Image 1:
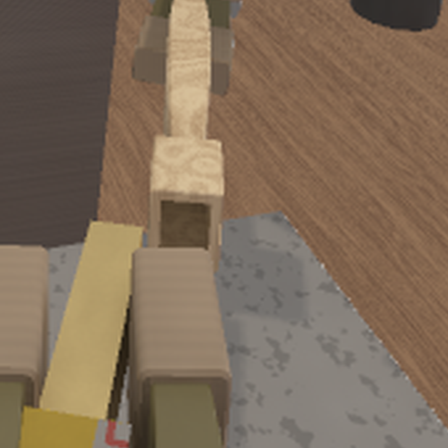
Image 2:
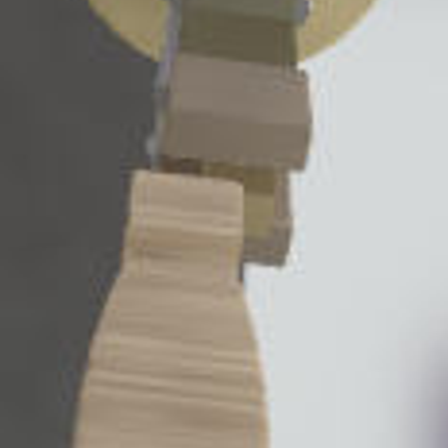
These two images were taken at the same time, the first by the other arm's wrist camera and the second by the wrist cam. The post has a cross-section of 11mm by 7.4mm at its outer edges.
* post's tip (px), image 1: (116, 256)
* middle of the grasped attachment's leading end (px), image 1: (184, 232)
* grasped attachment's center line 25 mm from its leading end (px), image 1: (185, 146)
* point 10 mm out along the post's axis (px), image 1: (126, 211)
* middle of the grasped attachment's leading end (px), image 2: (182, 211)
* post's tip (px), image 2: (239, 213)
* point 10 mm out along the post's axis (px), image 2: (241, 241)
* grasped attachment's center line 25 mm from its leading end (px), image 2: (177, 308)
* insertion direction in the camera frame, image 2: [0.02, -0.30, 0.95]
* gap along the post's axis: 19.9 mm
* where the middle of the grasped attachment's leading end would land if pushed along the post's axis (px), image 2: (184, 157)
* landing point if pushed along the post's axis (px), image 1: (173, 322)
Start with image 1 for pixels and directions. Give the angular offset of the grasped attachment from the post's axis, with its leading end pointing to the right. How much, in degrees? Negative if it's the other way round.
4
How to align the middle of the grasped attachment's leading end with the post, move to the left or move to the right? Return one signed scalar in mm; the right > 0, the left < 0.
-9.7
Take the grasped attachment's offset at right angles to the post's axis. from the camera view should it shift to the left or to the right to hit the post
to the left
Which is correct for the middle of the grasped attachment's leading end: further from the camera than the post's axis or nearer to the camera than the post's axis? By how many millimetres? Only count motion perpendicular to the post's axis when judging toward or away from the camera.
9.2 mm further
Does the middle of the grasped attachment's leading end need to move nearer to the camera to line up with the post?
yes
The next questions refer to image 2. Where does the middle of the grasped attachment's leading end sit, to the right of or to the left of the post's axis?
left
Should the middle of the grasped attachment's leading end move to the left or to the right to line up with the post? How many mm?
8.8 mm right
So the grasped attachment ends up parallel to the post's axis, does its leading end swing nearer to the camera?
no
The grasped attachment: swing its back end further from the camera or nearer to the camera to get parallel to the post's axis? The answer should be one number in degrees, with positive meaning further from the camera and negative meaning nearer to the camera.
-4
